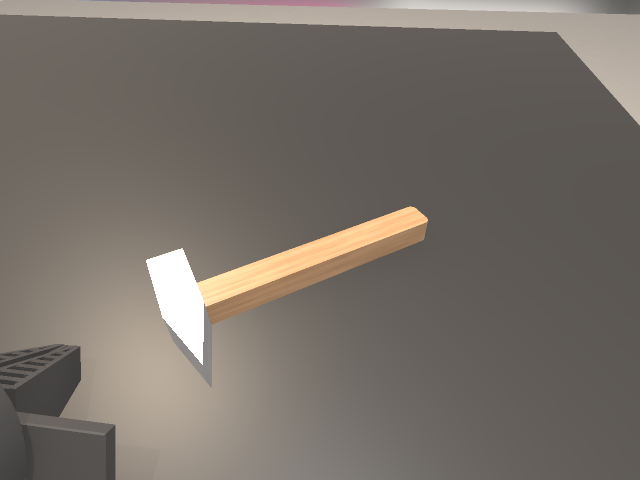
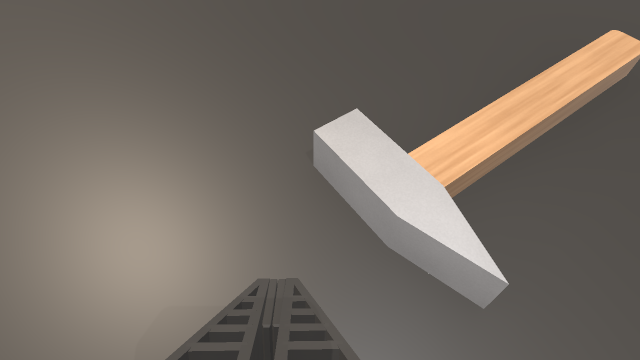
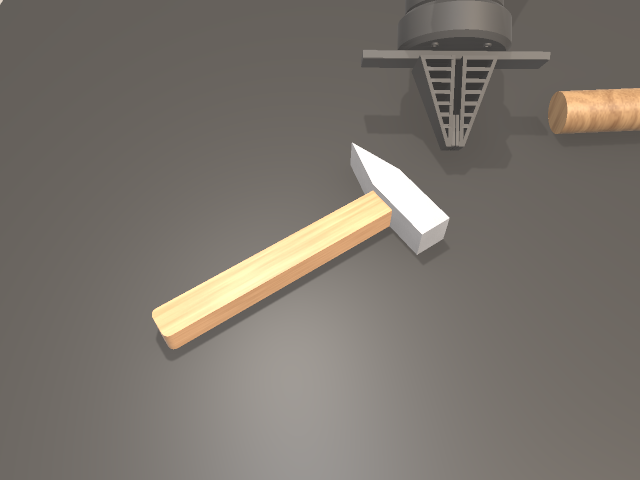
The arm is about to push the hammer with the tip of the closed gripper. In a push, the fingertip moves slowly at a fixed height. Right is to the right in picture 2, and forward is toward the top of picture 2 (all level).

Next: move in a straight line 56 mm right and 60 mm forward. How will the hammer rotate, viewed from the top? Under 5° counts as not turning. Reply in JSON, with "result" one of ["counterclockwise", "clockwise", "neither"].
{"result": "neither"}
